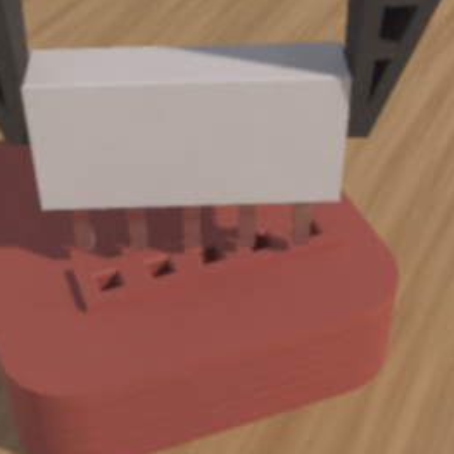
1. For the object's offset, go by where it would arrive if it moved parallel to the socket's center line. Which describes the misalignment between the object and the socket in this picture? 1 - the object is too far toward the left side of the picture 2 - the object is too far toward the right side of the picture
1
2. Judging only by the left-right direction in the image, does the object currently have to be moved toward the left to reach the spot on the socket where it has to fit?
No
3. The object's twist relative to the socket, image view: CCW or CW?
CW
